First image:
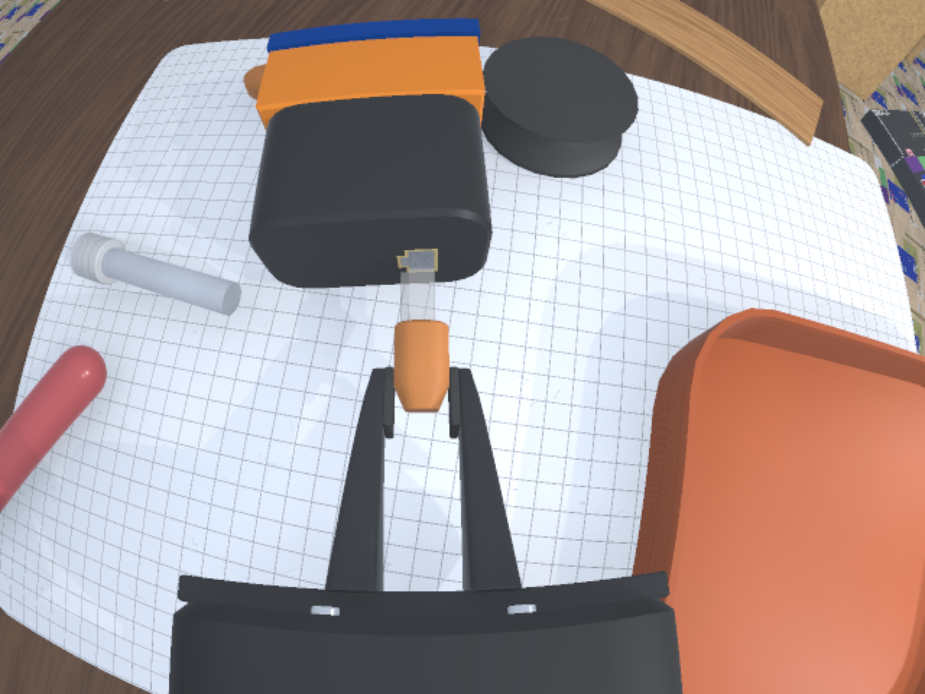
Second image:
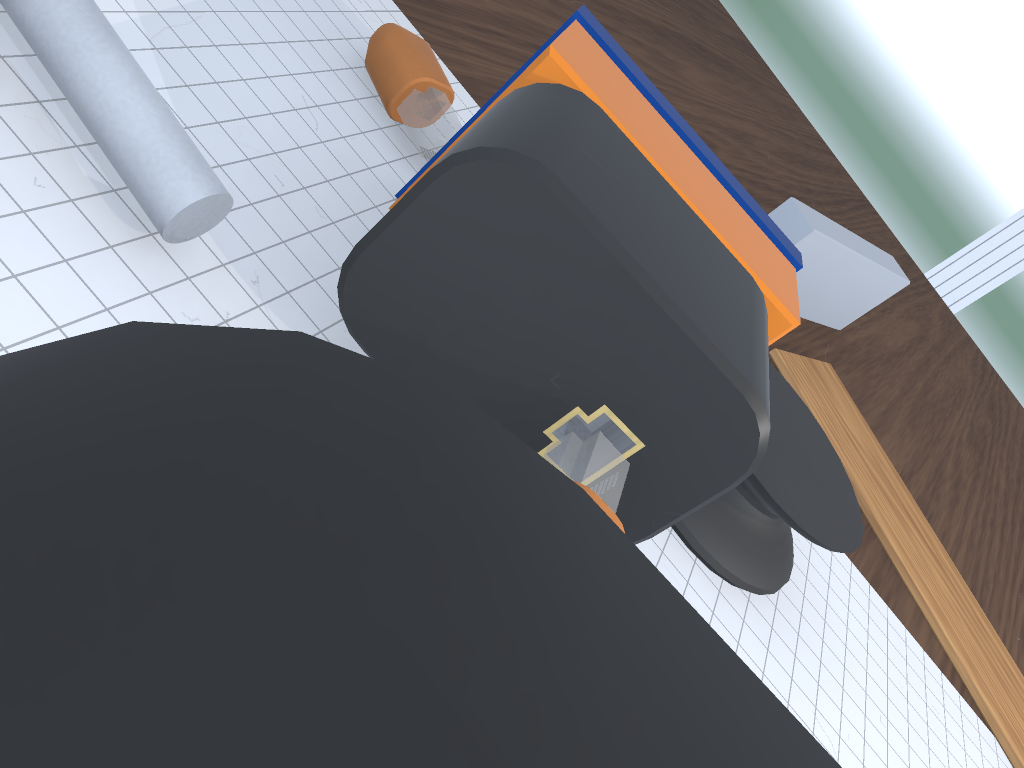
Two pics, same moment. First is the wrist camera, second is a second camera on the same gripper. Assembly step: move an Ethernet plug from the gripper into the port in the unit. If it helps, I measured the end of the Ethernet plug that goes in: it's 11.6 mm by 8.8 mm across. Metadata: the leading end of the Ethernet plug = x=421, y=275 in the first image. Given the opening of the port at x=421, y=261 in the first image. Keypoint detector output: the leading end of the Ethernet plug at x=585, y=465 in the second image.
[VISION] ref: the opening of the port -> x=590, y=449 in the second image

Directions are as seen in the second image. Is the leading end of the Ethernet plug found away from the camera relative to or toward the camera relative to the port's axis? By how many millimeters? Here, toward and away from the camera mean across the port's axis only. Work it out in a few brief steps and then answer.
The second image: tip at x=585, y=465, port at x=590, y=449
The first image: tip at x=421, y=275, port at x=421, y=261
Let g be the gap along the axis, d the offset away from the second image's camera, and s the offset to the right in the second image
s ≈ -0.1 mm
In the second image it looks 2.4 mm out along the axis: 0.56 g + 0.83 d = 2.4
In the first image it looks 3.9 mm out along the axis: 0.9 g + 0.36 d - 0.26 s = 3.9
Solving: g = 4.3 mm, d = 0.0 mm
Answer: 0.0 mm

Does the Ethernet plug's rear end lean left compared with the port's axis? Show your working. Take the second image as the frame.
Tip at x=585, y=465
10 mm back along its center line: x=570, y=505
If it were straight, that would be at x=574, y=506
The difference has a component of 3.6 px left
At about 7.4 px/mm, that's 3.6 / 7.4 = 0.5 mm
Its rear end leans asin(0.5 / 10) = 3° that way, so its tip points right
Answer: Yes

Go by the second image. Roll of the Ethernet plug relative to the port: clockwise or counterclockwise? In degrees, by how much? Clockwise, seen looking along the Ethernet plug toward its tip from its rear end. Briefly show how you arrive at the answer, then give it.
Across its tip, its midline runs from x=565, y=443 to x=604, y=486
Matched to the port, that would run from x=564, y=444 to x=605, y=486
So it's rolled about 2° clockwise
Answer: Clockwise, 2°
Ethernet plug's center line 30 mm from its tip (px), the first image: x=421, y=384
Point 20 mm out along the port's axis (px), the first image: x=424, y=329
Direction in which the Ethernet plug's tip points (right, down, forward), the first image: [-0.01, -0.97, 0.24]
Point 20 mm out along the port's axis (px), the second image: x=567, y=532
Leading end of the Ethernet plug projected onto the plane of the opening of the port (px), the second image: x=589, y=448
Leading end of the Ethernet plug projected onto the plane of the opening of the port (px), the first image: x=421, y=261

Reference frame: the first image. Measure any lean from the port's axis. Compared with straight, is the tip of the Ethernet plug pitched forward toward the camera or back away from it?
The tip is pitched forward toward the camera.

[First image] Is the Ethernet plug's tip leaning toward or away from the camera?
It's leaning toward the camera.
